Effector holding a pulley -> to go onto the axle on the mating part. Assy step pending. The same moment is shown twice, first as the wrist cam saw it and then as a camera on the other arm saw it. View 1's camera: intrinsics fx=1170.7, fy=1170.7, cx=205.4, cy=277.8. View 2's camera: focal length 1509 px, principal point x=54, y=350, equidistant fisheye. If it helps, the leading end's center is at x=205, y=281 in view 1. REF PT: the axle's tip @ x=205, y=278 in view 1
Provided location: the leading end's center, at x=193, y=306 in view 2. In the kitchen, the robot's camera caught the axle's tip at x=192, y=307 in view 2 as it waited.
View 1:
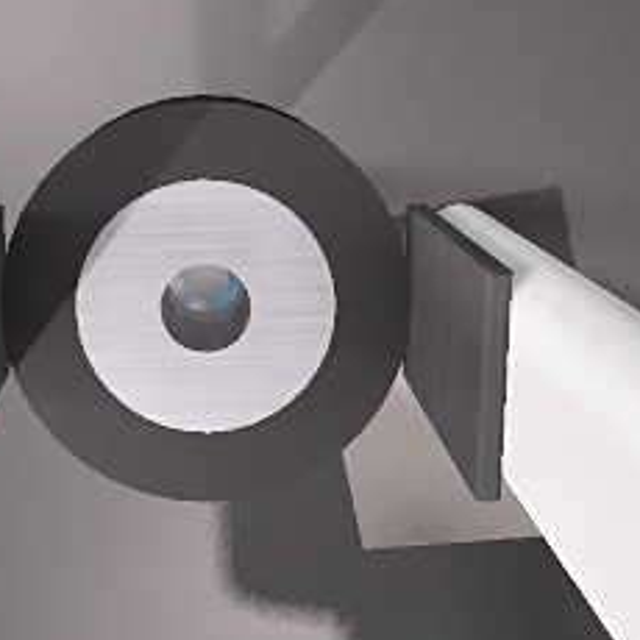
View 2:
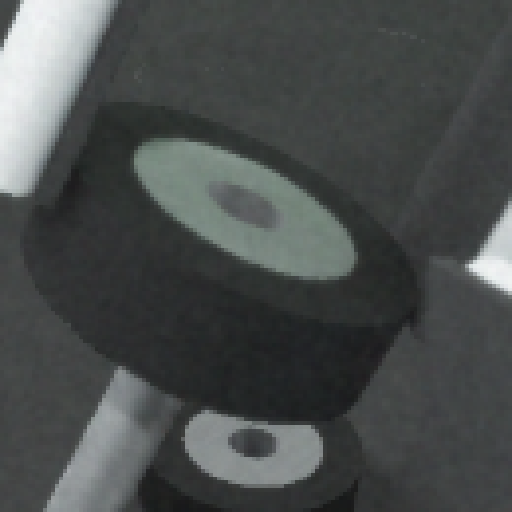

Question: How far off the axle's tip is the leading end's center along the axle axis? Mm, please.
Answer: 0.3 mm
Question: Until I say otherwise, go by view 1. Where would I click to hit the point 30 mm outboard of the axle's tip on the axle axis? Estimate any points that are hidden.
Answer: x=207, y=335
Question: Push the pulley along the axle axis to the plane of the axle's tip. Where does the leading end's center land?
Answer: x=205, y=280
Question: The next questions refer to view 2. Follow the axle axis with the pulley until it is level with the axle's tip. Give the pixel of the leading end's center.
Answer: x=192, y=308
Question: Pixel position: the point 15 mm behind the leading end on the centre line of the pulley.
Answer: x=242, y=212
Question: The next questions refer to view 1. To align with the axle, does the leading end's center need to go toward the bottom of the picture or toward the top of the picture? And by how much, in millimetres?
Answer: Up, 0.3 mm
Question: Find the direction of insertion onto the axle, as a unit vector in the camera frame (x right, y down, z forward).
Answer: [0.00, -0.21, 0.98]
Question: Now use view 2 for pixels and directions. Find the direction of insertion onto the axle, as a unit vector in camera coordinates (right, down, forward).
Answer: [-0.38, 0.78, 0.50]
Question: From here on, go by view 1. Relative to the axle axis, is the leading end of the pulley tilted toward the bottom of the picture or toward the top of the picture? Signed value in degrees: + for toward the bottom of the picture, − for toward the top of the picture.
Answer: 0.3
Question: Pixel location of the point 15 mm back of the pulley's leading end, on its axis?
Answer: x=205, y=306
